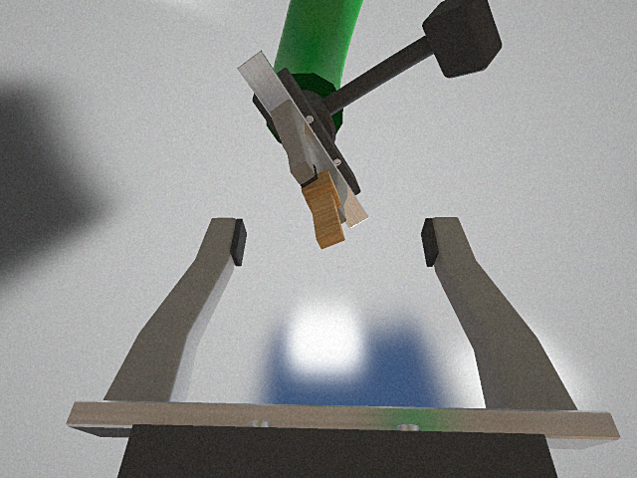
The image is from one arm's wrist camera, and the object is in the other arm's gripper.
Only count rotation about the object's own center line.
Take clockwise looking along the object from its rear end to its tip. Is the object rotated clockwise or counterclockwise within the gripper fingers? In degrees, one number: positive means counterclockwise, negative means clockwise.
10
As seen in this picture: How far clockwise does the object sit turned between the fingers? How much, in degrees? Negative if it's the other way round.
10
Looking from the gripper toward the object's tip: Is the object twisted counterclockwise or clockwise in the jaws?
Counterclockwise
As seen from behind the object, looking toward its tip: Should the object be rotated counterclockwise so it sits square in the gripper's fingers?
No
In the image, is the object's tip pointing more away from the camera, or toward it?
Toward
